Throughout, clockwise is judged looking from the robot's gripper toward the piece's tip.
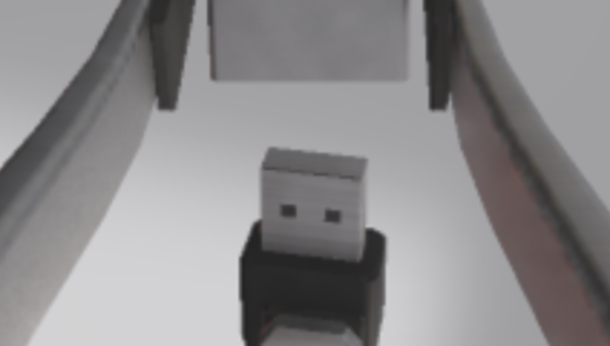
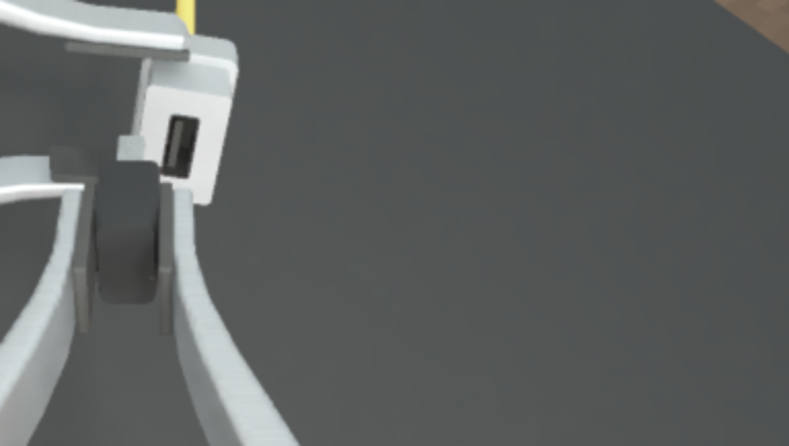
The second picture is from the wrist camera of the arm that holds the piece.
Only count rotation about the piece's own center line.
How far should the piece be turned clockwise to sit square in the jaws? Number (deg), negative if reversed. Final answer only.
0.0
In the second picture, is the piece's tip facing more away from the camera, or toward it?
Away
